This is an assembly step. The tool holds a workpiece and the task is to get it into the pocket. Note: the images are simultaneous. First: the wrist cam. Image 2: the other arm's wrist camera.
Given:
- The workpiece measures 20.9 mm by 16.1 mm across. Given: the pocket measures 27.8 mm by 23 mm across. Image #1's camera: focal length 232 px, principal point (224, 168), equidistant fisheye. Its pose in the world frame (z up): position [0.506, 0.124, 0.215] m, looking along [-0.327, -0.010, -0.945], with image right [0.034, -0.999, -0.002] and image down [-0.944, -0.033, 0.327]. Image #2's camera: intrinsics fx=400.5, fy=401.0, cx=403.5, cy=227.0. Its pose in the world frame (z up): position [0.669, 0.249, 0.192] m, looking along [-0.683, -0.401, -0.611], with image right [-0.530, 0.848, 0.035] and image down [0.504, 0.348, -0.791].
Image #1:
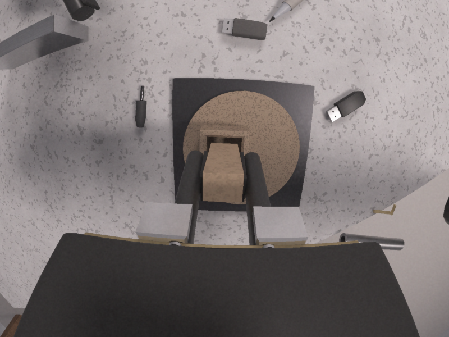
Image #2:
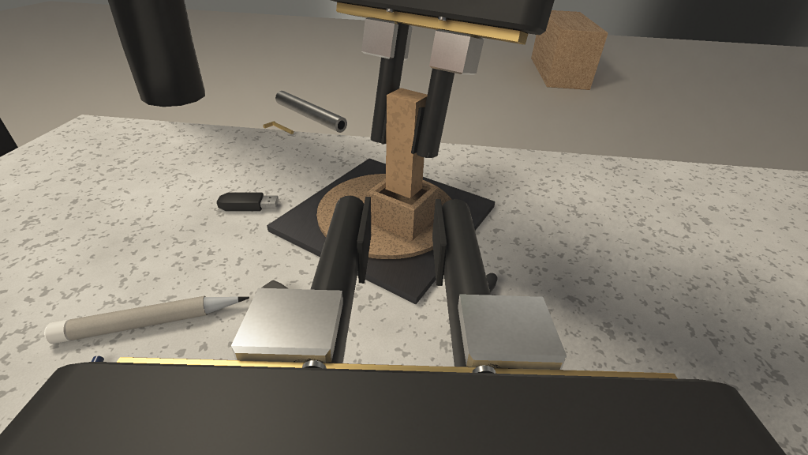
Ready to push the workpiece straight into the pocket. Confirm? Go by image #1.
Yes. It's lined up and straight, so push it straight in.
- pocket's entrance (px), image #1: (223, 151)
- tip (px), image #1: (223, 153)
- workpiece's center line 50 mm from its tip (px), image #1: (223, 175)
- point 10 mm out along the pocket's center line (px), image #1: (223, 155)
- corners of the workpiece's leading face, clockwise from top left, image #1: (211, 142), (237, 143), (236, 163), (210, 162)
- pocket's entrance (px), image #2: (403, 189)
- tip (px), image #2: (403, 188)
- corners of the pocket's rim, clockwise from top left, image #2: (378, 190), (395, 177), (427, 188), (411, 203)
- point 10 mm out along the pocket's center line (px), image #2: (403, 177)
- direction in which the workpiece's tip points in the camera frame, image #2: [-0.04, 0.79, 0.61]
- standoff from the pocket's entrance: 0.2 mm
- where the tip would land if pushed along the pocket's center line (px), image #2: (403, 189)
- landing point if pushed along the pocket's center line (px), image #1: (223, 153)
